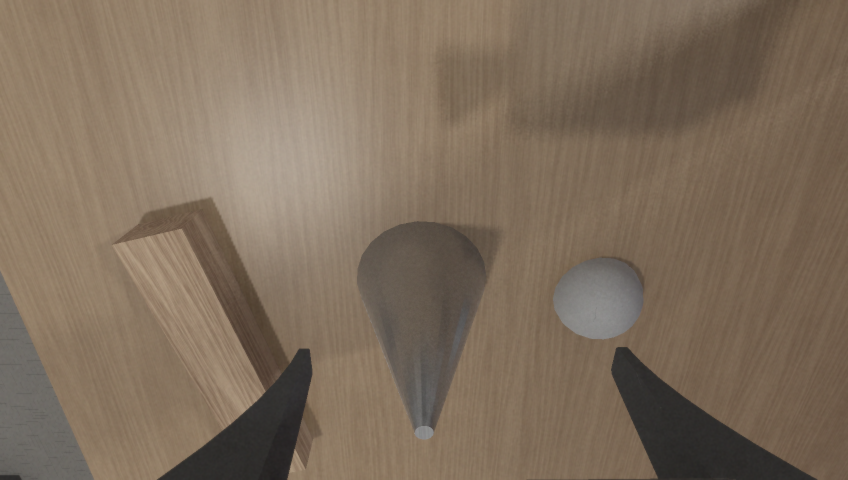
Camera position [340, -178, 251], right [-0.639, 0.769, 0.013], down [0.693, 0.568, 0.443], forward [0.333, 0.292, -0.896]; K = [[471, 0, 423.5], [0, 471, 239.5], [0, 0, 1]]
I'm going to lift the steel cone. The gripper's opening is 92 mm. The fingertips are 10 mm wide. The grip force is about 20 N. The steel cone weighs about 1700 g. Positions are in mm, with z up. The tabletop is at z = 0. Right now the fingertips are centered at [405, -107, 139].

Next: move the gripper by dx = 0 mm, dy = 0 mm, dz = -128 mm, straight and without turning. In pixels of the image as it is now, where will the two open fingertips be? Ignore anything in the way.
[358, 202] and [526, 202]

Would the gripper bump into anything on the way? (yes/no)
no
